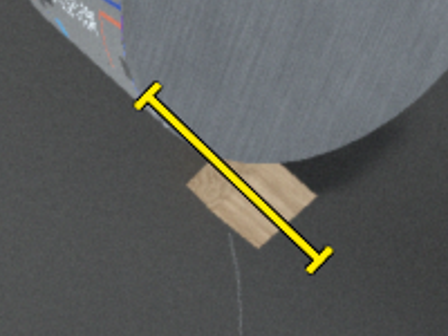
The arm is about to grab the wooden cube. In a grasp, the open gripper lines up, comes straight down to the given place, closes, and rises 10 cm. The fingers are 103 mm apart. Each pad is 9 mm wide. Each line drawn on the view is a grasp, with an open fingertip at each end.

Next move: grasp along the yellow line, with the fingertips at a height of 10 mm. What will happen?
It's held firmly, and lifts cleanly.
